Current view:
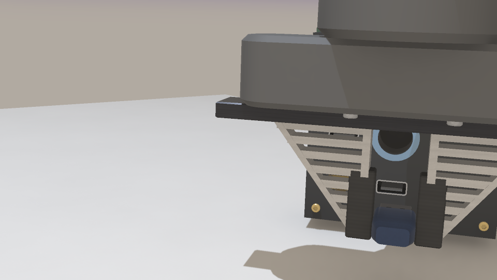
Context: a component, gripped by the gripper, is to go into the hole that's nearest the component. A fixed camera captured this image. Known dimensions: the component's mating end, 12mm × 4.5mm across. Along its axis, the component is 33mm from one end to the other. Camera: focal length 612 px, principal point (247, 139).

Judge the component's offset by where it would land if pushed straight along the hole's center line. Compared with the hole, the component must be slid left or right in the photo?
Left
